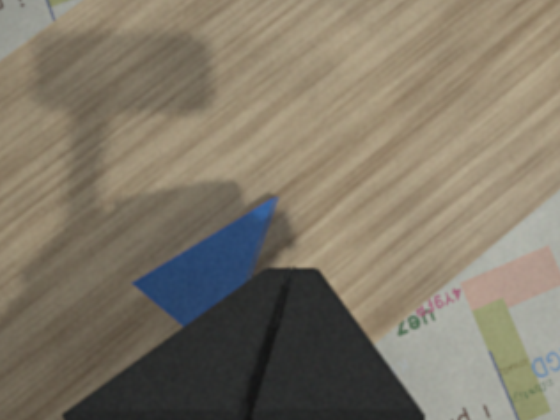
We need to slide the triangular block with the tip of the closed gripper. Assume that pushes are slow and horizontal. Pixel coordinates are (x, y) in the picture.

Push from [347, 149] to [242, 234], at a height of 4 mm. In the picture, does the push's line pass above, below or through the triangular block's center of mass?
Above it

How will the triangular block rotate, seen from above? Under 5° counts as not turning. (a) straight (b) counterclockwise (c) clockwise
b
